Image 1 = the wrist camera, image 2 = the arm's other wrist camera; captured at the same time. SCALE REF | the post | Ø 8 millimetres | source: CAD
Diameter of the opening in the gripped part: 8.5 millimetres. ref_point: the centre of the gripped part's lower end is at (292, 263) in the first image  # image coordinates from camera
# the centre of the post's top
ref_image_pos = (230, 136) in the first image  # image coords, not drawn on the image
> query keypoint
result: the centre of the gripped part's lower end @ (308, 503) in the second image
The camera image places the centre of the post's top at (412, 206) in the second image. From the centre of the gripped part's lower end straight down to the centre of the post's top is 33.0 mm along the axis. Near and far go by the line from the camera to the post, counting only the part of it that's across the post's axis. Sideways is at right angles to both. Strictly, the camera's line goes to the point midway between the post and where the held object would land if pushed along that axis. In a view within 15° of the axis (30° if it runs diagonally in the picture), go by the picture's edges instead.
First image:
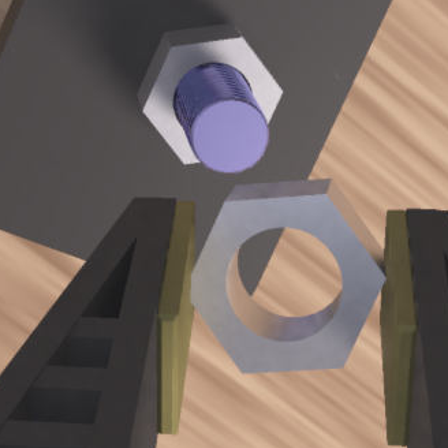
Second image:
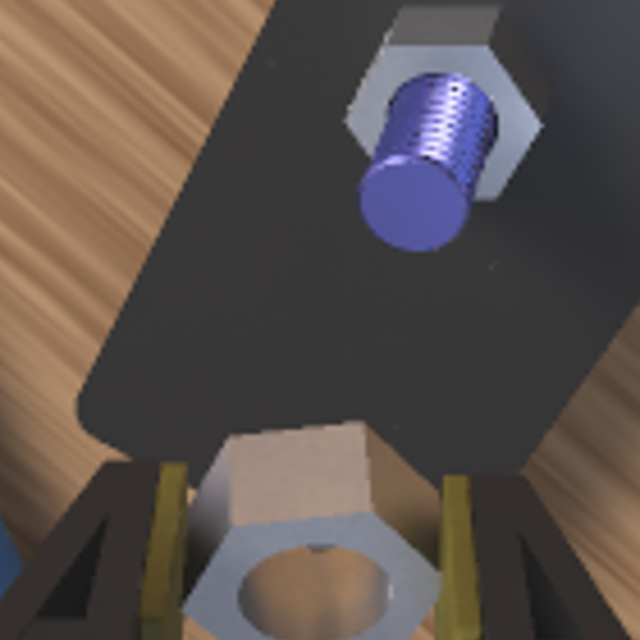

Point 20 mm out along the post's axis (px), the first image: (264, 207)
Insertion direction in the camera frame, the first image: [-0.13, -0.25, 0.96]
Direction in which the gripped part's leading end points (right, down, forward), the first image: [0.14, -0.10, 0.98]
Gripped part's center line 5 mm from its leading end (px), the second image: (313, 570)
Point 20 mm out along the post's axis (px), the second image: (353, 370)
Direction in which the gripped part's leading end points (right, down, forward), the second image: [-0.01, -0.67, 0.75]
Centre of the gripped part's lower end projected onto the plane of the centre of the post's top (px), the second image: (413, 209)
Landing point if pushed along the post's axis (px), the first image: (229, 134)

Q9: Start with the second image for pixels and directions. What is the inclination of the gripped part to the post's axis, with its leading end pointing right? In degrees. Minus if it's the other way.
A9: -17

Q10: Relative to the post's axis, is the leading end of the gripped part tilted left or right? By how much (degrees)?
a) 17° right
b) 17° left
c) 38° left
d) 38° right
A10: b

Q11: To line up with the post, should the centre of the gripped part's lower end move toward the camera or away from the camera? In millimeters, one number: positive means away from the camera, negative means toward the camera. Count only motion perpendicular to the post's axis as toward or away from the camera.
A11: -0.2

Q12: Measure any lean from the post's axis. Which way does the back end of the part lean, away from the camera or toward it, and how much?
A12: Away from the camera, 5 degrees.

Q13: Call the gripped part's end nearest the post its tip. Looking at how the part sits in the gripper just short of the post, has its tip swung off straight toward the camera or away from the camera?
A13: Its tip has swung 5° toward the camera.

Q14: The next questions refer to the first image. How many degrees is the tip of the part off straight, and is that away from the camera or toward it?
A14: 15°, away from the camera
